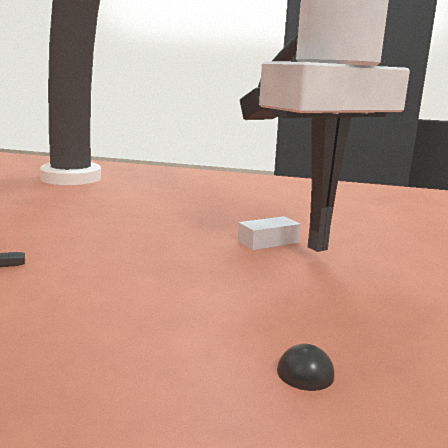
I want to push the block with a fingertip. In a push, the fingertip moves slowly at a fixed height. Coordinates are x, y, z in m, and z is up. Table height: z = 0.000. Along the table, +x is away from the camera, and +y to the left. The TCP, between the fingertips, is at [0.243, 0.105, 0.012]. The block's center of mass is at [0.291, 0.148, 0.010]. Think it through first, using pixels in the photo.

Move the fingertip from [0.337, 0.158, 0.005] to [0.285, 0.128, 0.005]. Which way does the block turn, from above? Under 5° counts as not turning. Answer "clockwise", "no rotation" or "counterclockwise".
Center of mass: [269, 232]
Path: [256, 223] to [287, 239]
Looking along the push, its line passes 0.014 m left of the center of mass.
Pushing on the left turns it clockwise.
Answer: clockwise
